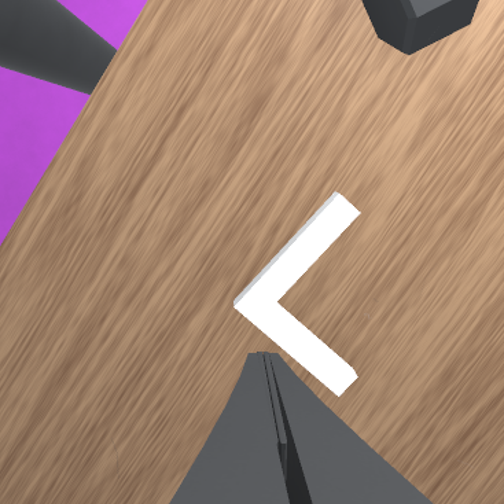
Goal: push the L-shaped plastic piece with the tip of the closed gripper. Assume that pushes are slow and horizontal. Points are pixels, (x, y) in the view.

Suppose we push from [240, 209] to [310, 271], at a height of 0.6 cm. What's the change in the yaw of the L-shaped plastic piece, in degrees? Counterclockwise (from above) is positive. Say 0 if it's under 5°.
-16
